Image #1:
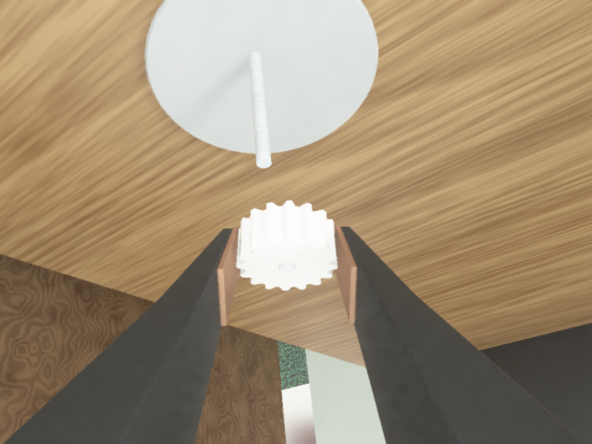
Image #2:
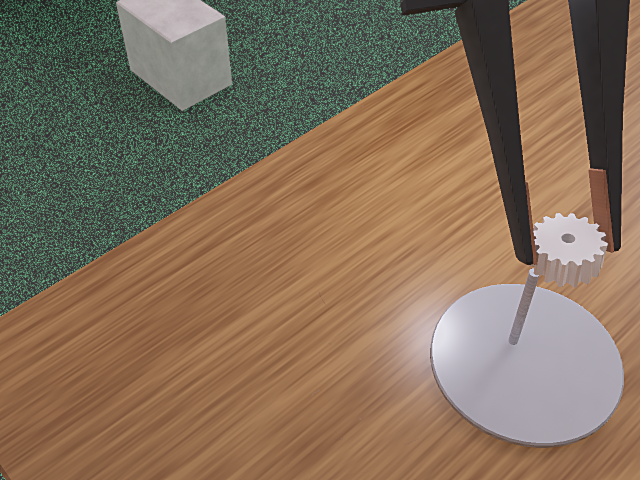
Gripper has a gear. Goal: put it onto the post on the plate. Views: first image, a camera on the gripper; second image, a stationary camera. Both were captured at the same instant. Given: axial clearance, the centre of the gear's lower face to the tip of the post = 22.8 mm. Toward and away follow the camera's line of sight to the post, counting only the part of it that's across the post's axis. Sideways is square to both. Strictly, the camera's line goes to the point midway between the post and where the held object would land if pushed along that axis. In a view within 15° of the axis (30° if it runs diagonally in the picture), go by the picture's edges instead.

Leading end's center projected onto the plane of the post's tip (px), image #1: (281, 182)
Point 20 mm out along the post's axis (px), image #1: (267, 207)
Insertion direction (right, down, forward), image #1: [-0.11, -0.84, 0.53]
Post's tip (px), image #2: (534, 272)
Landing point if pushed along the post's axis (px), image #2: (554, 289)
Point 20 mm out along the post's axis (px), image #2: (542, 247)

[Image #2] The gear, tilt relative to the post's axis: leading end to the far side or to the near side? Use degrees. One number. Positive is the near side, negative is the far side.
1

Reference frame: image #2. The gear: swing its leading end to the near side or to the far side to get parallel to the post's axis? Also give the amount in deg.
1° to the far side

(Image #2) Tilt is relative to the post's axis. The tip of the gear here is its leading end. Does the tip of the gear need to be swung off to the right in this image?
No.
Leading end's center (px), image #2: (564, 260)
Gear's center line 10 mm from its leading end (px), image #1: (287, 254)
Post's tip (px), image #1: (263, 163)
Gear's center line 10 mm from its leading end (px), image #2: (566, 246)

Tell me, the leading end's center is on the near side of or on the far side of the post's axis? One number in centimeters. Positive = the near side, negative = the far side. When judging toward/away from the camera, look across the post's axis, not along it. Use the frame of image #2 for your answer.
0.7
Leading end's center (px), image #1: (286, 231)
